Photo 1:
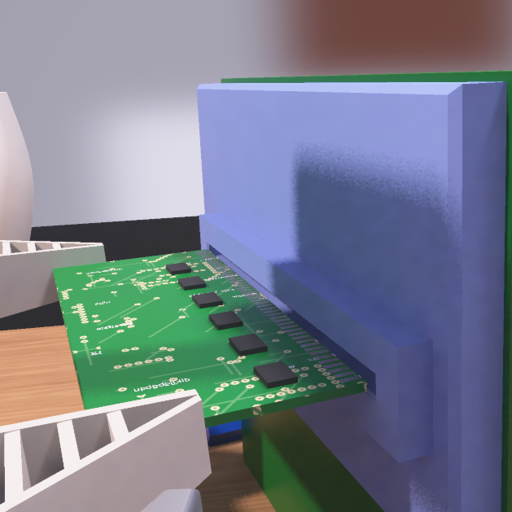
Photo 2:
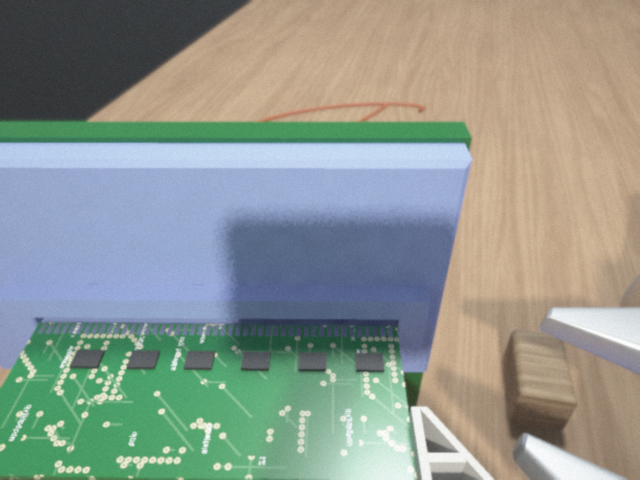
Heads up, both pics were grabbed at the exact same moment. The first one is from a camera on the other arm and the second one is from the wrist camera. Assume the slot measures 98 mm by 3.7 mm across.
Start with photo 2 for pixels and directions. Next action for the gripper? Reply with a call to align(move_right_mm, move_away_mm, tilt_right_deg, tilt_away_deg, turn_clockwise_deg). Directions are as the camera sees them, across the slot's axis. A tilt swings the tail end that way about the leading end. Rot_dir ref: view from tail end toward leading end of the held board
align(-0.4, 0.1, 1, 0, 0)
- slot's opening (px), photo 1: (266, 298)
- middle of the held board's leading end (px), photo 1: (265, 299)
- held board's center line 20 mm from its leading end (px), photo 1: (175, 314)
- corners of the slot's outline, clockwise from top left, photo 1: (207, 244), (372, 374), (372, 396), (208, 257)
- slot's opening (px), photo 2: (216, 324)
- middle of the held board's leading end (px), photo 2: (217, 325)
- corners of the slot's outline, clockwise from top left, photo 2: (35, 318), (397, 320), (395, 329), (40, 327)
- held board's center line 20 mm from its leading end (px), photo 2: (202, 389)
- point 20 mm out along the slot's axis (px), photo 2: (201, 388)
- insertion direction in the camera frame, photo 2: [0.01, -0.63, 0.77]
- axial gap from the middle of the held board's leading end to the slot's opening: 0.5 mm
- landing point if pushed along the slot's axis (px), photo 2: (217, 324)
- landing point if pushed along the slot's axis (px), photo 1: (267, 299)

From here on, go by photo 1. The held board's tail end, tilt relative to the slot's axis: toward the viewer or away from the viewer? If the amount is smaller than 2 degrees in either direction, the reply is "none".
none

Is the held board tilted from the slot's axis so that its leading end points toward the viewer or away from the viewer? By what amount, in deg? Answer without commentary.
0 degrees
